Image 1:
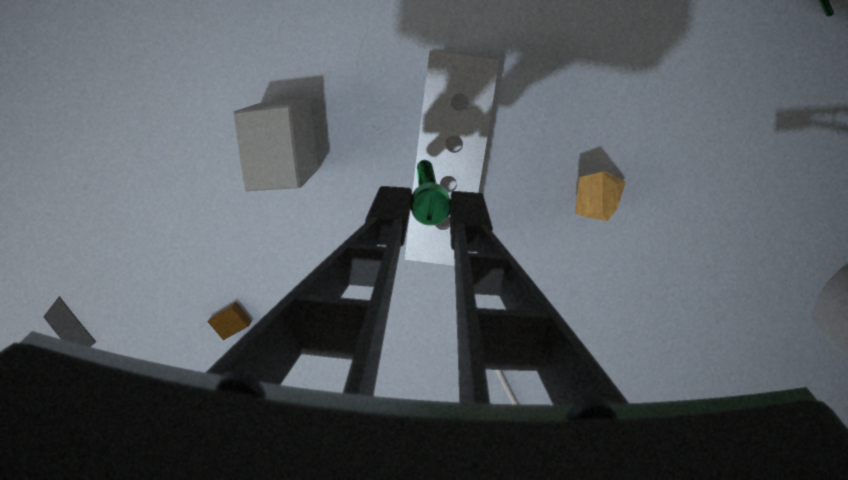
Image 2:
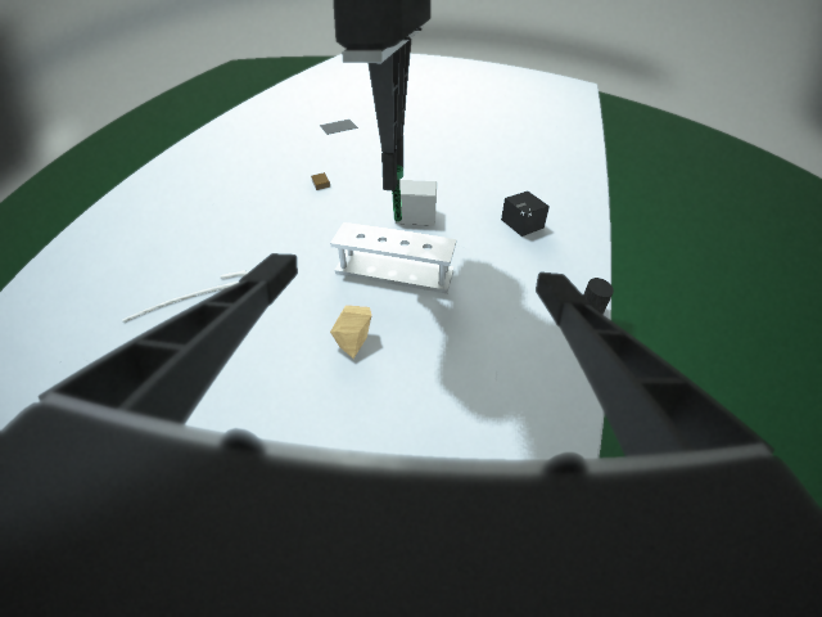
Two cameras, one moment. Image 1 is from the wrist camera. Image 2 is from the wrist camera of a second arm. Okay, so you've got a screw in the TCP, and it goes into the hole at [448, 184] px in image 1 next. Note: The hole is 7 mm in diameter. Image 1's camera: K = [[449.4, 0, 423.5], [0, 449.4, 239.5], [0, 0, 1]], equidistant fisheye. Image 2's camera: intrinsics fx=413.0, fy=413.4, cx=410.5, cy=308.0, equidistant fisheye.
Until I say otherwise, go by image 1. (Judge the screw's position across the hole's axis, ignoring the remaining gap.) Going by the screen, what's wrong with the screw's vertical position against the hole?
It's high
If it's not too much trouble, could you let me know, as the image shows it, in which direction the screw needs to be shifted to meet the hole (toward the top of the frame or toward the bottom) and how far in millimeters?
Toward the bottom of the frame, 10.1 mm
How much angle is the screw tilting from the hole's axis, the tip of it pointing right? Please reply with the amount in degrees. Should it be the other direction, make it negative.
-4.5
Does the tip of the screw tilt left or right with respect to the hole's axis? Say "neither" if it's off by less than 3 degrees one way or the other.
Left
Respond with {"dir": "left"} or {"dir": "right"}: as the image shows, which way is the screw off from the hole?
{"dir": "left"}
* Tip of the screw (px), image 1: (424, 167)
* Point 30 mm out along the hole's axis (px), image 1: (449, 209)
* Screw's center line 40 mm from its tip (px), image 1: (430, 204)
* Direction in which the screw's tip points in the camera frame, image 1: [-0.04, -0.42, 0.91]
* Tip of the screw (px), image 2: (398, 219)
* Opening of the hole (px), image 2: (382, 239)
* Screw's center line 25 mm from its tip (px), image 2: (396, 190)
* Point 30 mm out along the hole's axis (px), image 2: (380, 204)
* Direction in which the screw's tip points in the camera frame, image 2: [0.03, 0.62, 0.78]
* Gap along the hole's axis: 12.4 mm
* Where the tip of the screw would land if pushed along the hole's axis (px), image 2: (398, 233)
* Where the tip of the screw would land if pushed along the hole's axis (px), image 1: (425, 159)
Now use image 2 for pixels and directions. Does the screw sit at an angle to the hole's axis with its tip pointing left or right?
Right
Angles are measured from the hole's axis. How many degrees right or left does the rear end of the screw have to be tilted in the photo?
2.0° right.
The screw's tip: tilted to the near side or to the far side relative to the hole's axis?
Far side
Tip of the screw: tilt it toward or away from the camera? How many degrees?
Toward, 4.2°
